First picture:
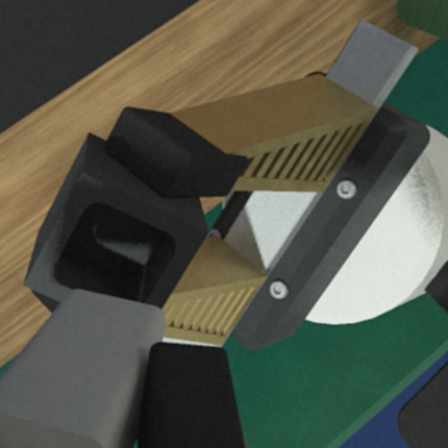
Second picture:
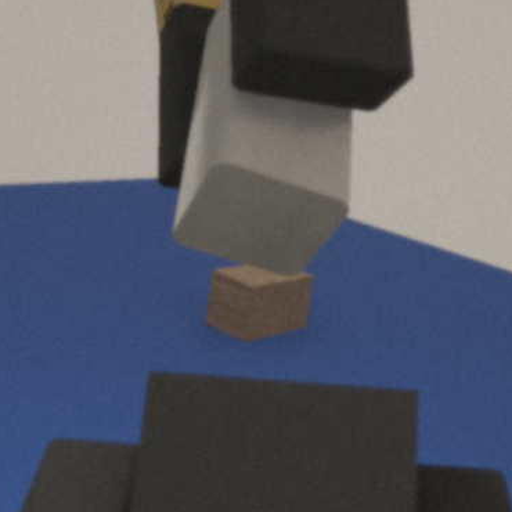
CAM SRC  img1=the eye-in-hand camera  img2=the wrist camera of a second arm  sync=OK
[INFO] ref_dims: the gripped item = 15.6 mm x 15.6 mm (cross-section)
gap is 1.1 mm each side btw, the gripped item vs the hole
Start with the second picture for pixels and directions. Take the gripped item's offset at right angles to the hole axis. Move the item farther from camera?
Yes
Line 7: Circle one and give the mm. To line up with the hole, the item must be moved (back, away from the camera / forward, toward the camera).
Back, away from the camera, 1.8 mm
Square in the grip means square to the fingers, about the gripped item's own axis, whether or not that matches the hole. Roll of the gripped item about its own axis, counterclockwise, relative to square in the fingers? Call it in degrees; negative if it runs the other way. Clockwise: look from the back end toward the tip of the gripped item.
-1
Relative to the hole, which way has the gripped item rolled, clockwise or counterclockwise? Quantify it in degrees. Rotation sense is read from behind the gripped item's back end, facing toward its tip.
21 degrees counterclockwise
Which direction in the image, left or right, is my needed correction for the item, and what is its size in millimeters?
Right, 4.1 mm
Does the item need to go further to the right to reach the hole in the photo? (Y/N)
Y
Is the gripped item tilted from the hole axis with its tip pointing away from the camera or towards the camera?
towards
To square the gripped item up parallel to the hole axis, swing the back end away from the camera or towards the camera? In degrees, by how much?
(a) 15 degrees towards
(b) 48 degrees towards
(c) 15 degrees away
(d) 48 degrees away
a
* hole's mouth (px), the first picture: (114,259)
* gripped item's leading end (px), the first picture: (110,343)
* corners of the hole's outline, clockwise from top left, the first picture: (91,197), (182,240), (135,318), (47,278)
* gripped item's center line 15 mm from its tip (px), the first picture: (81,394)
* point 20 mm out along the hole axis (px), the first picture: (111,321)
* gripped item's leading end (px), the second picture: (258,223)
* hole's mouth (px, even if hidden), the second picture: (282,406)
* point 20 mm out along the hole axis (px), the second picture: (296,227)
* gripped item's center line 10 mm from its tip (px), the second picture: (266,155)
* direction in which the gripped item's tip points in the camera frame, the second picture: [-0.04, 0.80, -0.60]
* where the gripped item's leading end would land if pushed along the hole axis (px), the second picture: (242,400)
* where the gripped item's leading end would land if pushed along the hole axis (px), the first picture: (113,282)
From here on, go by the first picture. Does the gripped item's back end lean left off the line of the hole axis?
yes
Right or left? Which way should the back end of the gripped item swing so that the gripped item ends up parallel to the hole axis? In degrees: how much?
14 degrees right
